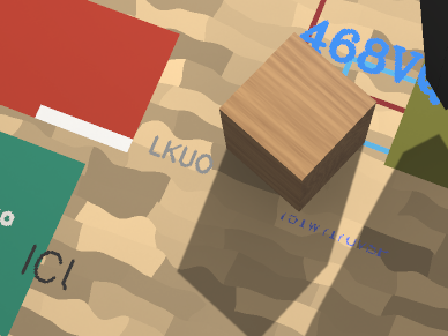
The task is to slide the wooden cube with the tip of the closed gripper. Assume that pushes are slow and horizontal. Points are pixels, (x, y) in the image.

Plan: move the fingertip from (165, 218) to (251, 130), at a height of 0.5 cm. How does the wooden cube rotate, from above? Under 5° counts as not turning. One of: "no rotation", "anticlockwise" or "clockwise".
clockwise
